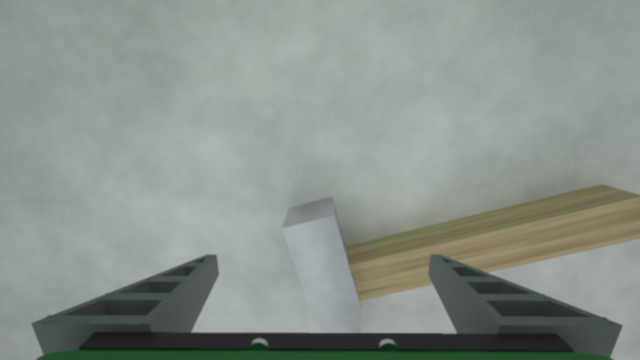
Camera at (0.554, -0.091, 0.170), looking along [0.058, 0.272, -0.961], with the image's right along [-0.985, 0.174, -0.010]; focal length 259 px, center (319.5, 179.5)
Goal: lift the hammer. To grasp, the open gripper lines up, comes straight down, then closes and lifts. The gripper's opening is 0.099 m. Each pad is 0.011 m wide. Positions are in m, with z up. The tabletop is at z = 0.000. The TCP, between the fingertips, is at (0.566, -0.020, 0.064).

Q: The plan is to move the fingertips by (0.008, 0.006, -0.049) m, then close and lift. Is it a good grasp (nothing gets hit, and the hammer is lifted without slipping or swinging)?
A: No

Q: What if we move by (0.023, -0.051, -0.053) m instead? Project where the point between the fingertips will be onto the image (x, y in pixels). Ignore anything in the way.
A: (271, 147)

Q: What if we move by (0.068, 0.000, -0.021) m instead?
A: (203, 259)
